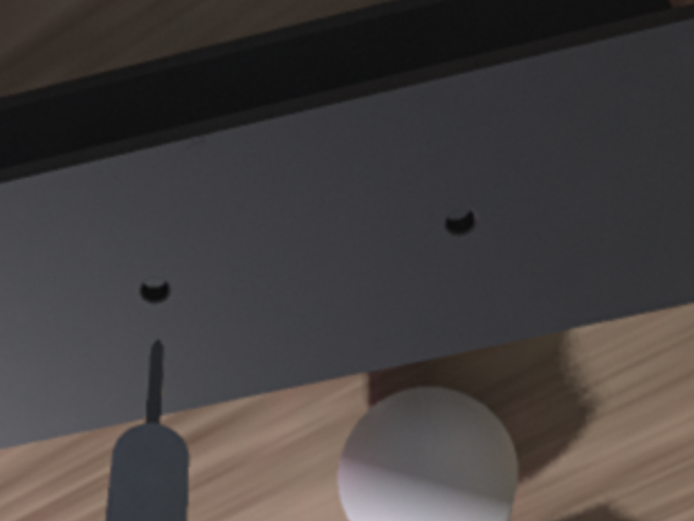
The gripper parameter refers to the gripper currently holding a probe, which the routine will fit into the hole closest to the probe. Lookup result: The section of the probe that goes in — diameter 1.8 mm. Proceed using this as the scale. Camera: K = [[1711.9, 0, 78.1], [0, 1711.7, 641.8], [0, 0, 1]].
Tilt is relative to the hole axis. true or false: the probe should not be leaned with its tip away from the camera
true

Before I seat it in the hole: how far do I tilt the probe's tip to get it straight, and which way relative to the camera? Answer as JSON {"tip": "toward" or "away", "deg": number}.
{"tip": "toward", "deg": 9}

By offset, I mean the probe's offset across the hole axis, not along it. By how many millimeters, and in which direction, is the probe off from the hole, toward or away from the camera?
1 mm toward the camera

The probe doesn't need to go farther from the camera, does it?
Yes, it does.

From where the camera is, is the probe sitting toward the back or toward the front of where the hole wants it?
front

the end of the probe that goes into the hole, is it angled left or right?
right
